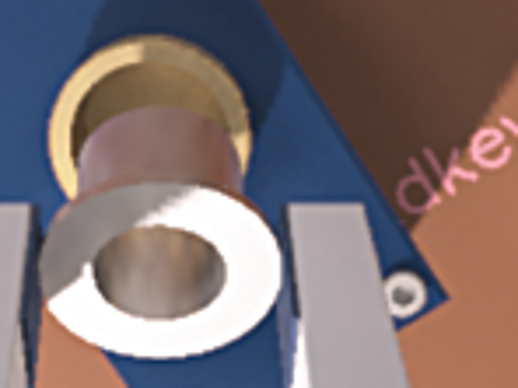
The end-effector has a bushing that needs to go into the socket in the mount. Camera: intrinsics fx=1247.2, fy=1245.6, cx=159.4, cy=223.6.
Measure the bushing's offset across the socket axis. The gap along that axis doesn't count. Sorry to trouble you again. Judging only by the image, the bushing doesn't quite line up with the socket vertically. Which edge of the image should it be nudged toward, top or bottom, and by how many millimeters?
Top, 1.7 mm
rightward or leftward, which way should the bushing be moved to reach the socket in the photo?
leftward
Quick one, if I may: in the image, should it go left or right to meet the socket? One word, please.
left
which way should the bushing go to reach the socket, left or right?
left
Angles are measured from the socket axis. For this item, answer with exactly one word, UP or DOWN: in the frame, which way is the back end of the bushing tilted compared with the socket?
DOWN
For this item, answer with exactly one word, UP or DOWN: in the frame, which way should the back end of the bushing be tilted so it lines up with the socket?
UP
